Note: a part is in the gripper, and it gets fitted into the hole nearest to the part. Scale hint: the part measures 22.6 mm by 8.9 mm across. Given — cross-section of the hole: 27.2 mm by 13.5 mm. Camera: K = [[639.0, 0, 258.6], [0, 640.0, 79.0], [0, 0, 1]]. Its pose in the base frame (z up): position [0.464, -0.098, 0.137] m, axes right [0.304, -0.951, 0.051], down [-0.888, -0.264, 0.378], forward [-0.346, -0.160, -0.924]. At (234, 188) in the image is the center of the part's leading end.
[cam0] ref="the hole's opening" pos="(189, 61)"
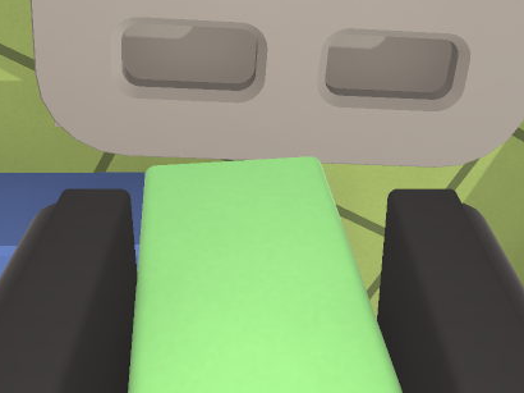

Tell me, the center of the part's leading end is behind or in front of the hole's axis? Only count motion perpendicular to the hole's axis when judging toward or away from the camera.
In front

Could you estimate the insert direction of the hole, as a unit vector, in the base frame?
[0.00, 0.00, -1.00]

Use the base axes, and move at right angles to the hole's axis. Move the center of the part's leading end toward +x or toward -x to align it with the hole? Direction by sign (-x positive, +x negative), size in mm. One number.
3

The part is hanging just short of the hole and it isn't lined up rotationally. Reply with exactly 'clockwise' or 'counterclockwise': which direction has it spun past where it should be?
counterclockwise

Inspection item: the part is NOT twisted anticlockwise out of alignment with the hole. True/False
False

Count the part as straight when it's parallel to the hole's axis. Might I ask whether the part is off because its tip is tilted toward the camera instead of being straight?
Yes

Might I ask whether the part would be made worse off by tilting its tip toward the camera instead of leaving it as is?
Yes

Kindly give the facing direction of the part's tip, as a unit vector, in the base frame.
[0.05, 0.08, -1.00]

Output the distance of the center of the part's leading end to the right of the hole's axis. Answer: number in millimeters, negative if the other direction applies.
8

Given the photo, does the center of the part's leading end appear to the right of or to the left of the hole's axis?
Right

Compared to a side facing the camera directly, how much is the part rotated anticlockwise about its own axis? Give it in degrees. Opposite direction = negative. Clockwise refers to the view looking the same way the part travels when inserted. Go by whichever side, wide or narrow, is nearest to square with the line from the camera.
-6

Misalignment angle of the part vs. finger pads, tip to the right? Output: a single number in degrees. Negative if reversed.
-7
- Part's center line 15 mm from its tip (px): (245, 269)
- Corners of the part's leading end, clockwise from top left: (144, 164), (320, 154), (317, 209), (149, 221)
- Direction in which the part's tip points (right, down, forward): [-0.11, -0.44, 0.89]
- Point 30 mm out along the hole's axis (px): (179, 128)
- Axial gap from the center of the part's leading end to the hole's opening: 48 mm
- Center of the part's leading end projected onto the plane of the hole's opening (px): (230, 59)
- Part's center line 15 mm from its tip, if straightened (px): (236, 261)
